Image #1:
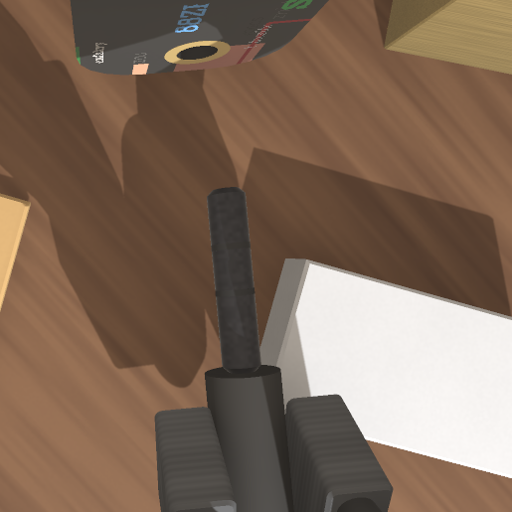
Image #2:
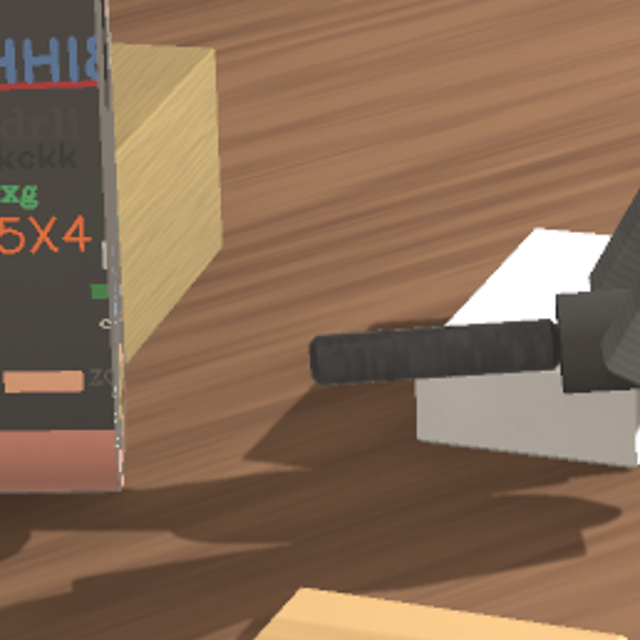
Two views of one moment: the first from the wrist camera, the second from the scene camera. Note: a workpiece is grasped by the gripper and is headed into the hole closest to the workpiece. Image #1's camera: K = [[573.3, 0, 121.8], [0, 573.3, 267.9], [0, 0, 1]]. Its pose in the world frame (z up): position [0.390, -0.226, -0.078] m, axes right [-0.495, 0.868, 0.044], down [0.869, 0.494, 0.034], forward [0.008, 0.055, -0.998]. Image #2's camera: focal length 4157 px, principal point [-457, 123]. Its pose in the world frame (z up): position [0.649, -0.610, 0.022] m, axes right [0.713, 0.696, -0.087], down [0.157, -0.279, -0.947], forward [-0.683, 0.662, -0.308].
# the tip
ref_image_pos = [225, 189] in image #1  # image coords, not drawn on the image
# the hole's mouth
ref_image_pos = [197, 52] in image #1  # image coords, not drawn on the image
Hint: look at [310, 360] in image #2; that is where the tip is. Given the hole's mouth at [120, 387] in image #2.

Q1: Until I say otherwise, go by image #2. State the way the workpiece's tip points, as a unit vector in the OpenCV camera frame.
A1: [-0.98, 0.08, 0.20]

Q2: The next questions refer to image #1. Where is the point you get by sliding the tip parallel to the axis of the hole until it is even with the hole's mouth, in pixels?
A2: [212, 47]

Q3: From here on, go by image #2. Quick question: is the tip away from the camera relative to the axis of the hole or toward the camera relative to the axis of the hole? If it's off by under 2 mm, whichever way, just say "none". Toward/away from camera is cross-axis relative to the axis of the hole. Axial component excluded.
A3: none

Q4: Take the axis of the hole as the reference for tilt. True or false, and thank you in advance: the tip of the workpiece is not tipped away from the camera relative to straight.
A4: False

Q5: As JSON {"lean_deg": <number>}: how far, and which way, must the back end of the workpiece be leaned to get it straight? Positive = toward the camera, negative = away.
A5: {"lean_deg": -1.6}

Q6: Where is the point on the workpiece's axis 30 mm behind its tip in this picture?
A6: [559, 343]

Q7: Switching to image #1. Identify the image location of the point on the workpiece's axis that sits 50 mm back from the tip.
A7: [253, 493]

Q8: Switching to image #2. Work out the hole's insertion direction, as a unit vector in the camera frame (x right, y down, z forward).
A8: [-0.98, 0.03, 0.18]

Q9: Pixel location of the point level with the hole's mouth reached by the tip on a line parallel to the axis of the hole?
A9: [120, 365]

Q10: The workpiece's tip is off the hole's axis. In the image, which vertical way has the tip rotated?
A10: Down

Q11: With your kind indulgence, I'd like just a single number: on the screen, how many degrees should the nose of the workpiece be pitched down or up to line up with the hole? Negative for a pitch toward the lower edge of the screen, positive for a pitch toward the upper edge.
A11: +2.7°

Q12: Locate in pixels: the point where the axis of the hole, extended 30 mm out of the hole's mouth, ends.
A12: [367, 382]

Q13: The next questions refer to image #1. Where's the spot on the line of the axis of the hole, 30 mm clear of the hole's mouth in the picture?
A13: [213, 232]
